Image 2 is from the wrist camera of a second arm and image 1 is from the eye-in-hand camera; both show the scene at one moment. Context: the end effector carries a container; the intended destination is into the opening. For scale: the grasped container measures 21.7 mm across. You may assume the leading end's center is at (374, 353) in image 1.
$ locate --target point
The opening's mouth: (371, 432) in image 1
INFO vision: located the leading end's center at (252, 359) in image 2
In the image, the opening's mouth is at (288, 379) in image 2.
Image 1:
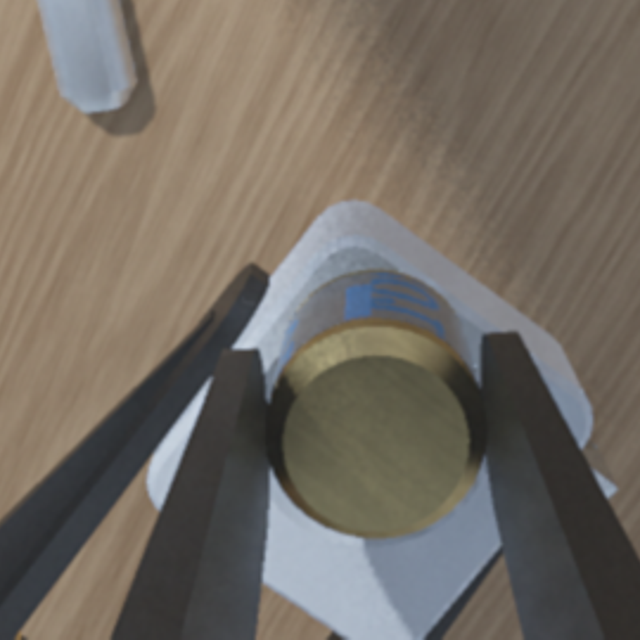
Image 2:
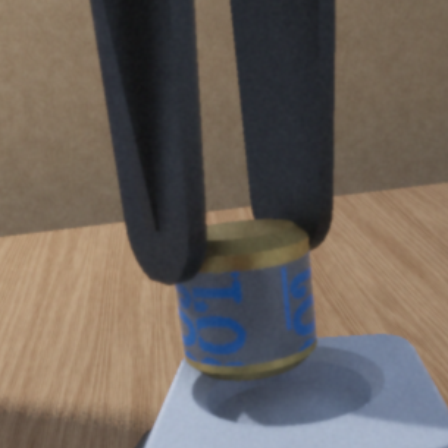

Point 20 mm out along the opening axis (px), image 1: (376, 532)
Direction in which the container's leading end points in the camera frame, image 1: [-0.01, -0.11, 0.99]
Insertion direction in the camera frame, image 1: [-0.03, -0.14, 0.99]
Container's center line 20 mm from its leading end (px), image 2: (239, 241)
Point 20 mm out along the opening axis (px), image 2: (281, 253)
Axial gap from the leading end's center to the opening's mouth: 0.5 mm
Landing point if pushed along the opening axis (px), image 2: (253, 361)
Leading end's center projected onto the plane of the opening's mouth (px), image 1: (374, 352)
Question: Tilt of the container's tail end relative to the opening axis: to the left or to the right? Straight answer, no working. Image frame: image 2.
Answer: Left
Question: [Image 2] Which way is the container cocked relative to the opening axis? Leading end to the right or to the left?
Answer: Right
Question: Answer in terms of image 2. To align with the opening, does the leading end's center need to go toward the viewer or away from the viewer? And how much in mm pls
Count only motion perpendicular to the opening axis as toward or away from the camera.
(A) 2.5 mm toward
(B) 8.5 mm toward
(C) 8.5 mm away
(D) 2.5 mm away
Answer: B
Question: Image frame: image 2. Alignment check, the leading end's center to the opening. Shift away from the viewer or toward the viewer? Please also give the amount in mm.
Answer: Toward, 8.5 mm
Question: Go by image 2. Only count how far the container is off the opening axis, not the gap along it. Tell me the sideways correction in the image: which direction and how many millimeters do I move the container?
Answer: Right, 5.4 mm
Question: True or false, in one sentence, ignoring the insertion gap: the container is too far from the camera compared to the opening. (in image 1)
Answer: False, it is not too far from the camera.
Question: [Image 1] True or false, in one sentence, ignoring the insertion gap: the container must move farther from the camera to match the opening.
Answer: True, it must move farther from the camera.
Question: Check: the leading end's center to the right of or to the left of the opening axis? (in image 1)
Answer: Right
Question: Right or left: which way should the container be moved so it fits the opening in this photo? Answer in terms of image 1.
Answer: left
